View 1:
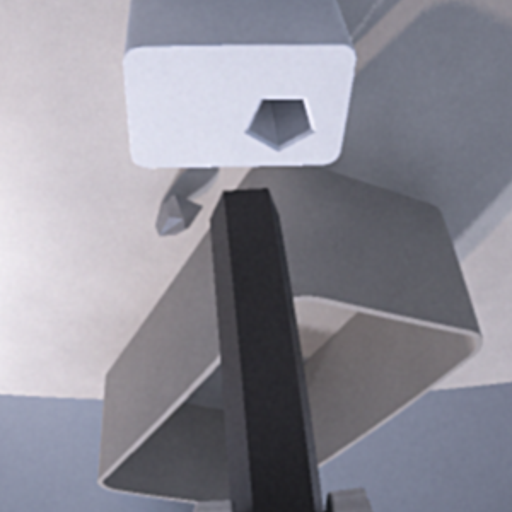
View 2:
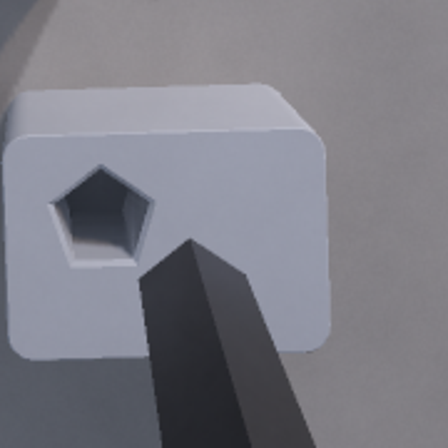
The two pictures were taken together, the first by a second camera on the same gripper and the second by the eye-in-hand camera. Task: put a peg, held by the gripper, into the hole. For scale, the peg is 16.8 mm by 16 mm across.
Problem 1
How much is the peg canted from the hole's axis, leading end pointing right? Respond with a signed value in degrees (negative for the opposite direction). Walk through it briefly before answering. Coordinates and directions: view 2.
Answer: Leading end at [192, 294]
30 mm back along its center line: [215, 380]
If it were straight, that would be at [223, 385]
The difference has a component of 6.1 px left
At about 7.67 px/mm, that's 6.1 / 7.67 = 0.8 mm
Its tail end leans asin(0.8 / 30) = 2° that way, so its leading end points right
=> 2
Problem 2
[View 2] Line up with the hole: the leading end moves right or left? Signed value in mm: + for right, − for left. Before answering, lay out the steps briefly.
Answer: Leading end at [192, 294], hole at [102, 220]
Gap along the axis ≈ 32.7 mm
Pushed straight in, it lands at [169, 224]
Its miss has a component of 64.5 px right
Scale that way ≈ 5.4 px/mm
Offset = 64.5 / 5.4 = 11.9 mm
=> -11.9
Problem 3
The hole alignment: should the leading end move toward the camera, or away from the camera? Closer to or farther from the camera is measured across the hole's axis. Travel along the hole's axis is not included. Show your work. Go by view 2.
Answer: View 2: leading end at [192, 294], hole at [102, 220]
View 1: leading end at [244, 209], hole at [281, 123]
Let g be the gap along the axis, d the offset away from view 2's camera, and s the offset to the right in view 2
s ≈ 11.9 mm
In view 2 it looks 12.9 mm out along the axis: 0.32 g + 0.94 d - 0.08 s = 12.9
In view 1 it looks 18.5 mm out along the axis: 0.65 g - 0.76 d = 18.5
Solving: g = 32.7 mm, d = 3.6 mm
=> toward
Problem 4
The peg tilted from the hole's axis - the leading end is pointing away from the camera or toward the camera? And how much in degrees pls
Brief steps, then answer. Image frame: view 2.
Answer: If it were straight, the peg would be seen about 23° from end-on
It's seen about 21° from end-on
Its tail end leans 23 - 21 = 2° toward the camera, so its leading end points away from the camera
=> away, 2°
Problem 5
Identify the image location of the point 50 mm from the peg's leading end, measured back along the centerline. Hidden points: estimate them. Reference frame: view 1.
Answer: [268, 403]
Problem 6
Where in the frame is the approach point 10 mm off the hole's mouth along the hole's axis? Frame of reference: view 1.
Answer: [285, 147]
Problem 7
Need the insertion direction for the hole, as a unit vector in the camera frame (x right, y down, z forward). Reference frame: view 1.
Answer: [0.02, -0.66, 0.75]
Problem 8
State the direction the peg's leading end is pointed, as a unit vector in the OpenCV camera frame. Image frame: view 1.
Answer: [-0.01, -0.67, 0.74]
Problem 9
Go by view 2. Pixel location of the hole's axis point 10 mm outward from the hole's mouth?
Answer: [105, 239]
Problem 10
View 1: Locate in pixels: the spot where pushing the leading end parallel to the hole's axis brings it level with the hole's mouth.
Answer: [236, 121]
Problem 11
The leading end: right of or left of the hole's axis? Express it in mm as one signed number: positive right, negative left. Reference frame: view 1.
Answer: -12.1
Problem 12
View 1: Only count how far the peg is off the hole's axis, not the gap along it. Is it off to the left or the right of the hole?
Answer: left
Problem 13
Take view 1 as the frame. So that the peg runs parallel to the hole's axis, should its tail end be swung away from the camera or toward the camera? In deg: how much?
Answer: toward, 2°
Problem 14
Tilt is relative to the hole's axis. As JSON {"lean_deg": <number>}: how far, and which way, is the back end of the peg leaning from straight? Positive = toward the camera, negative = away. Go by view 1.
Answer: {"lean_deg": -2}
